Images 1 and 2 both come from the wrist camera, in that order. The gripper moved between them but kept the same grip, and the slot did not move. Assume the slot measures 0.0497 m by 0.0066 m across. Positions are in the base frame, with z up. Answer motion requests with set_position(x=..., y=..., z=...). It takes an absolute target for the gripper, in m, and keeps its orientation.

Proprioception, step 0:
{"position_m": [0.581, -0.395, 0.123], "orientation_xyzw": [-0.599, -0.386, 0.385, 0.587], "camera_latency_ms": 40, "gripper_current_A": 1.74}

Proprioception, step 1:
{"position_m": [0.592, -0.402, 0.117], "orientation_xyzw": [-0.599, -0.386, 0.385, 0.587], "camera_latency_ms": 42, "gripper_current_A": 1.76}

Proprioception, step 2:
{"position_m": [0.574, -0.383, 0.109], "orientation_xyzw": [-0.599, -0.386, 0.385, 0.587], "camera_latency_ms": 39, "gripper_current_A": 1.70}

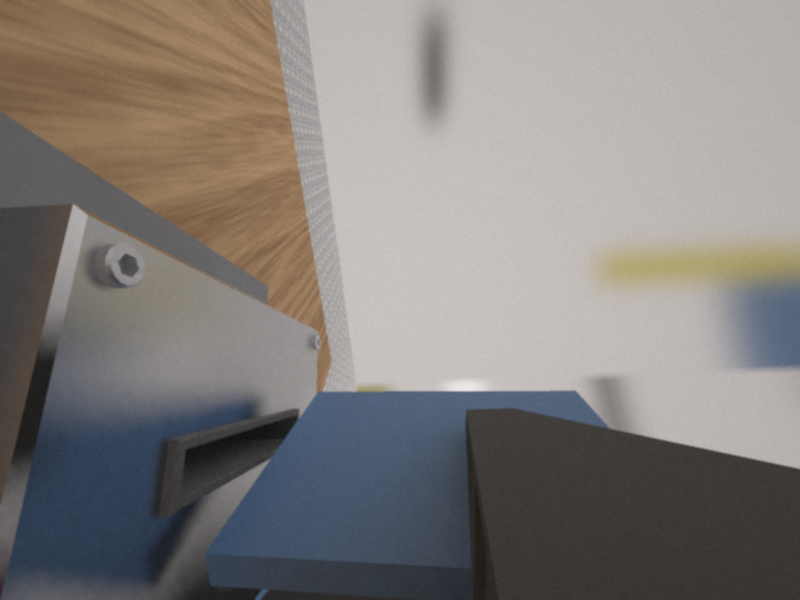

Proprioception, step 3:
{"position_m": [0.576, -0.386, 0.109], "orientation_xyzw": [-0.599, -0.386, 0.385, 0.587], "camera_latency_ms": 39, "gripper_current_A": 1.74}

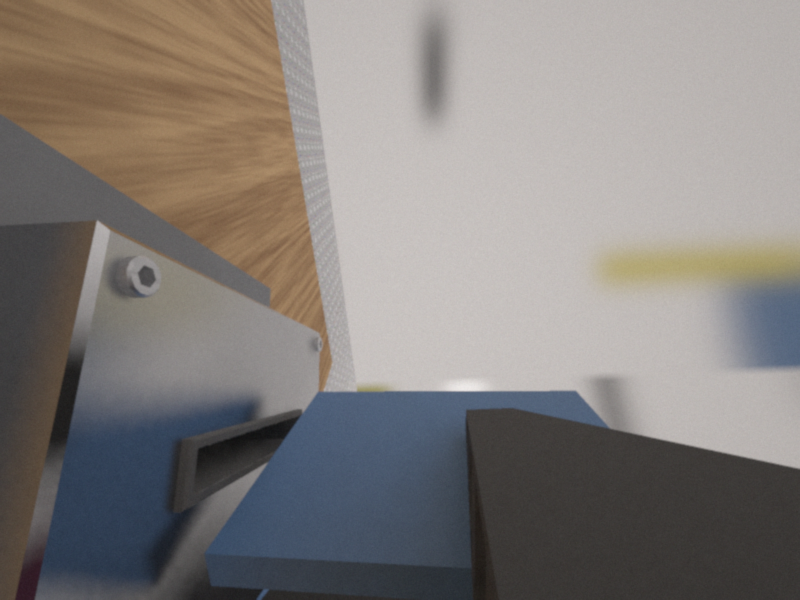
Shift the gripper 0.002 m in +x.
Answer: set_position(x=0.578, y=-0.386, z=0.109)
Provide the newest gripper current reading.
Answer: 1.74 A
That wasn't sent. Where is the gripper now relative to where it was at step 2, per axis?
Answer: [0.002, -0.003, 0.000]
